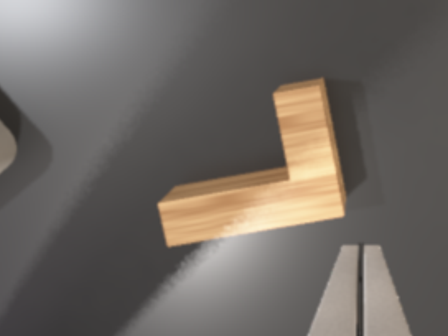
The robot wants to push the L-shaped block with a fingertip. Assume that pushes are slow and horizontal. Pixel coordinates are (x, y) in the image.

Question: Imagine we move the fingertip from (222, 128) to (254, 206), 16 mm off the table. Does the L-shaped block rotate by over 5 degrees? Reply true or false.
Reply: true
